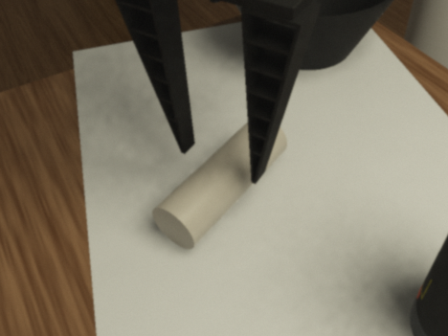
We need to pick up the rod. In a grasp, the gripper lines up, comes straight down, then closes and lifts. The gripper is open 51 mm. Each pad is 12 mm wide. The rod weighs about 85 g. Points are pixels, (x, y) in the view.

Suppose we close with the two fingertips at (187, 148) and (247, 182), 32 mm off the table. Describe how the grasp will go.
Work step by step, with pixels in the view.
Way in: clear.
The fingers overlap it by 3 mm from their tips.
They meet a corner or a slope.
That's too steep for friction to hold.
Answer: It slips out as the fingers close.
